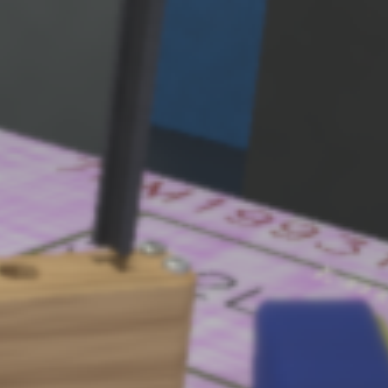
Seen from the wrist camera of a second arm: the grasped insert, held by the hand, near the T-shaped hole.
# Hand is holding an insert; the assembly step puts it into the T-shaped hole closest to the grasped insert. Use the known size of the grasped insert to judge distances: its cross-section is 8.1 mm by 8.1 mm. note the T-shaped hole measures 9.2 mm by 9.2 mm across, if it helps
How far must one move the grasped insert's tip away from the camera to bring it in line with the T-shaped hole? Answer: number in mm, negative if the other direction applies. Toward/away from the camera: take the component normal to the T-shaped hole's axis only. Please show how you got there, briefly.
Lower end at [117, 250], T-shaped hole at [119, 263]
Gap along the axis ≈ 2.4 mm
Pushed straight in, it lands at [115, 261]
Its miss has a component of 2.0 px away from the camera
Scale that way ≈ 1.64 px/mm
Offset = 2.0 / 1.64 = 1.2 mm
So: -1.2

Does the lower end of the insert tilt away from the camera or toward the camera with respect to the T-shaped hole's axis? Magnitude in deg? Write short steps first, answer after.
If it were straight, the insert would be seen about 71° from end-on
It's seen about 73° from end-on
Its upper end leans 73 - 71 = 2° away from the camera, so its lower end points toward the camera
So: 2° toward

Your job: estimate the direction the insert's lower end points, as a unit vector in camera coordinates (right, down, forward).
[-0.11, 0.97, 0.24]
